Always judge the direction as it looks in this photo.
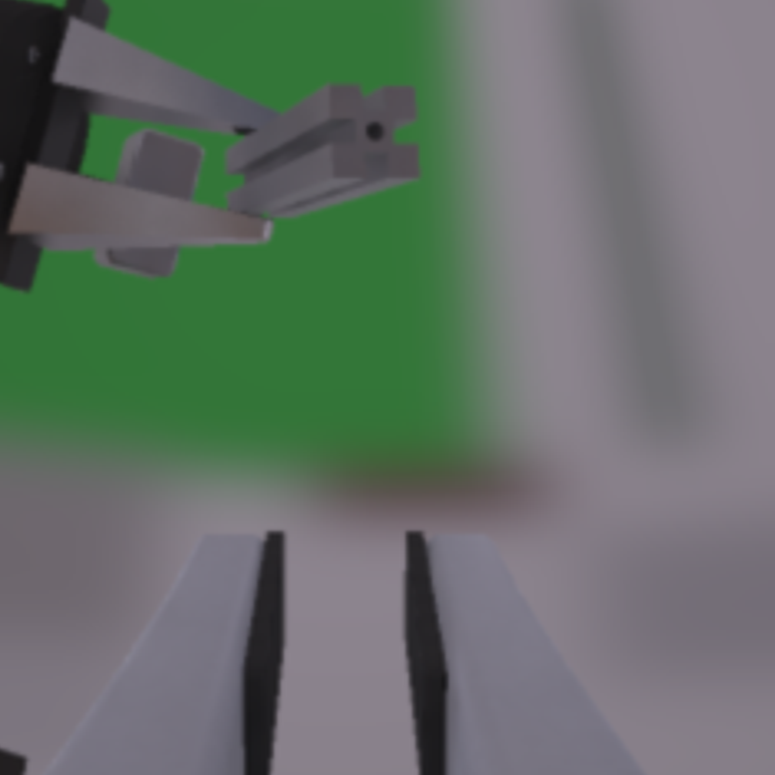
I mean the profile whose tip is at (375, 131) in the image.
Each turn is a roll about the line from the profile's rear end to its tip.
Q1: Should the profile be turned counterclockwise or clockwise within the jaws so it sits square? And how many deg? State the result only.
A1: 16 degrees clockwise
